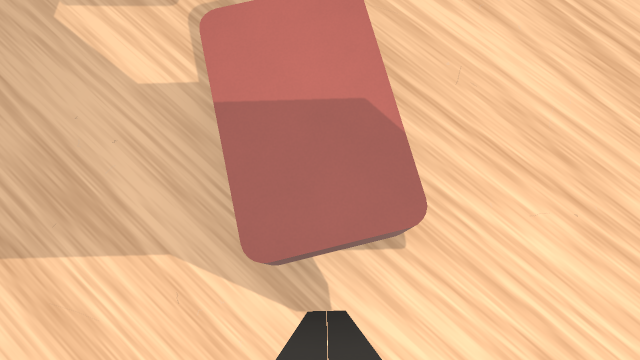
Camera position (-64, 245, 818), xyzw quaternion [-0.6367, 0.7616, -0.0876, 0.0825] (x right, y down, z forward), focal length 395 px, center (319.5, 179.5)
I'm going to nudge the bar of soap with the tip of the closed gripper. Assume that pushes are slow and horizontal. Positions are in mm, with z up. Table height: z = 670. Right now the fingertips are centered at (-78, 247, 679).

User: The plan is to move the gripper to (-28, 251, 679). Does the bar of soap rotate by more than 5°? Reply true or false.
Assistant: true

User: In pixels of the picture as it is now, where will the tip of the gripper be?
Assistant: (290, 179)
